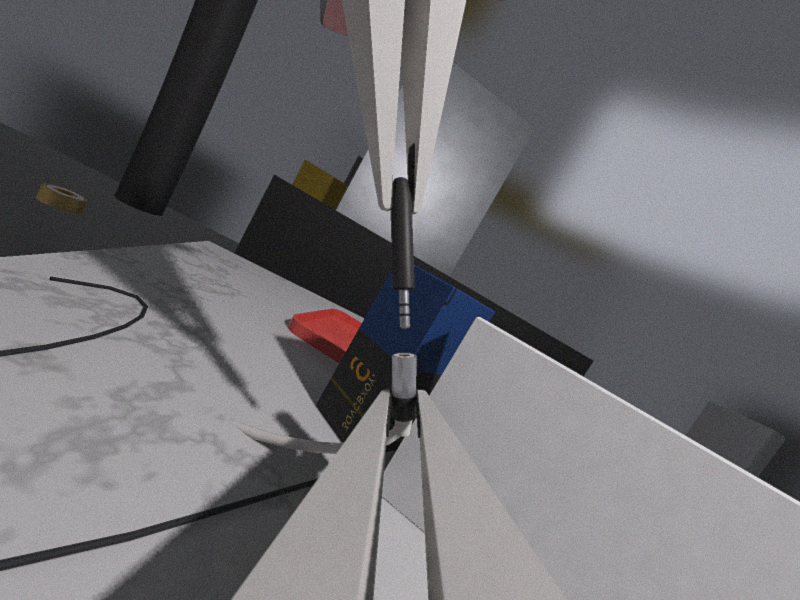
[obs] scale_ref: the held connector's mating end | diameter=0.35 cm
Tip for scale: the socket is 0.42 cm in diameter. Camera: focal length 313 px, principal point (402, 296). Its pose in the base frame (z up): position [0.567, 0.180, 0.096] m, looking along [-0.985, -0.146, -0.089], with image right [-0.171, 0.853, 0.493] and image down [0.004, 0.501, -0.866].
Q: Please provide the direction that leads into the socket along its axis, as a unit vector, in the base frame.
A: [0.00, 0.49, -0.87]
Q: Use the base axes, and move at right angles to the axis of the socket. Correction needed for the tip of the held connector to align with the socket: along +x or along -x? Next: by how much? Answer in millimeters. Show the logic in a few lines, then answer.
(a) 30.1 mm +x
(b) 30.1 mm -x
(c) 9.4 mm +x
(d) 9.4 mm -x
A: Move right ≈ -0.1 mm, along [-0.16, 0.86, 0.48]
Move farther from the camera ≈ 9.5 mm, along [-0.99, -0.14, -0.08]
x: -0.1 × -0.16 + 9.5 × -0.99 = -9.4 mm
Final answer: d
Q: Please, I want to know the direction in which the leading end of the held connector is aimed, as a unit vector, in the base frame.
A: [0.09, 0.54, -0.84]
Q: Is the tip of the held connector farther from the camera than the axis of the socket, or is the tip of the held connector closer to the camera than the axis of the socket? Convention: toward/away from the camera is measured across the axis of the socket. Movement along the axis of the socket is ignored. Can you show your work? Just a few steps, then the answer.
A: Leading end at (404, 328), socket at (404, 355)
Gap along the axis ≈ 11.4 mm
Pushed straight in, it lands at (404, 360)
Its miss has a component of 5.3 px closer to the camera
Scale that way ≈ 0.55 px/mm
Offset = 5.3 / 0.55 = 9.6 mm
Final answer: closer
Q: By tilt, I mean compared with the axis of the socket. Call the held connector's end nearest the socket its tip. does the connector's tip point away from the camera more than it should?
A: no
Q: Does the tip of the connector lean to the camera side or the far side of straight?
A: It leans to the camera side, by 6°.
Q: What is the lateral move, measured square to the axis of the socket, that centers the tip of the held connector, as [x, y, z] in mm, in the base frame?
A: [-9.3, -1.4, -0.8]
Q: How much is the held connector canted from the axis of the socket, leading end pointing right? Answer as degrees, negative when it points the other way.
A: 3
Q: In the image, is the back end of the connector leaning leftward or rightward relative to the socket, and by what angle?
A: Leftward, 3°
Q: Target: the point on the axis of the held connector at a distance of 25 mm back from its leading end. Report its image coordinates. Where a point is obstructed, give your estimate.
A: (402, 258)
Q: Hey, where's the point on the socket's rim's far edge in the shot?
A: (404, 354)
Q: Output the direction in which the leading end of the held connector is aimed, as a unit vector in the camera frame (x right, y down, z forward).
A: [0.03, 0.99, -0.10]
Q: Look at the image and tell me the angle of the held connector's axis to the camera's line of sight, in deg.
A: 90
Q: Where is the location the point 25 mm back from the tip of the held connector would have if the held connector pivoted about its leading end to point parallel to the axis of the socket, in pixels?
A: (405, 257)
